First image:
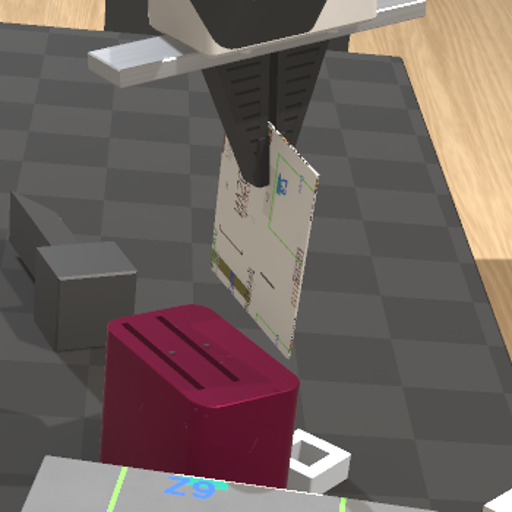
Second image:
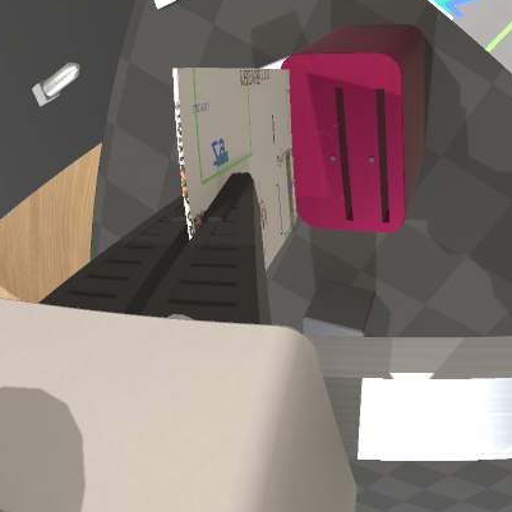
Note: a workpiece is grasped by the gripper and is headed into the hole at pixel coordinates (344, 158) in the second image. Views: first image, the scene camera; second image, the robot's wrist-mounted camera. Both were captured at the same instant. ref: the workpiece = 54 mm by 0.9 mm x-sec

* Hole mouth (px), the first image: (196, 347)
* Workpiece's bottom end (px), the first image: (248, 312)
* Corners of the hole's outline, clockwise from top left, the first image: (154, 317), (161, 315), (240, 380), (233, 382)
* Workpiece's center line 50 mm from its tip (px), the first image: (262, 209)
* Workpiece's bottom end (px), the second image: (291, 147)
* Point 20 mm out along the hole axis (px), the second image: (329, 182)
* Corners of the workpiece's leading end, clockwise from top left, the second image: (286, 73), (289, 73), (297, 218), (294, 218)
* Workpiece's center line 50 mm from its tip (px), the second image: (247, 178)
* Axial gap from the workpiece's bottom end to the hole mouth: 17.9 mm
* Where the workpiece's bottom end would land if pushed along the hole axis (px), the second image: (307, 128)
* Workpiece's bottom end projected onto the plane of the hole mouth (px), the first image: (244, 355)
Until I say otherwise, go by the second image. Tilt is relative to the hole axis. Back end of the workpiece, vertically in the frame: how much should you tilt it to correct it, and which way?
15°, down
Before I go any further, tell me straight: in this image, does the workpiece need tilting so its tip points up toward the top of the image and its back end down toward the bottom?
Yes
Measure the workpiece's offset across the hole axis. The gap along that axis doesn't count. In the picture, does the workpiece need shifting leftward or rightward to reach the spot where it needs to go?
It needs shifting rightward.
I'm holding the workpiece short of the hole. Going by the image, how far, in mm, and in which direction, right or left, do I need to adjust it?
13.4 mm, right
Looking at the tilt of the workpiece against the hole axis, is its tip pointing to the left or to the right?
Left
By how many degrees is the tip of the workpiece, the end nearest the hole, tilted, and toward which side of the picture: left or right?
10° to the left
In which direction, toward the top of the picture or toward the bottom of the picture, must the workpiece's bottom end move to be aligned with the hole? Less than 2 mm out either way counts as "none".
Down
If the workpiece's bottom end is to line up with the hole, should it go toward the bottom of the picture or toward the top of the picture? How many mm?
Down, 12.2 mm
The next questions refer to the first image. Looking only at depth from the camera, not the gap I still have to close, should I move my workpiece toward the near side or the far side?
Toward the far side.
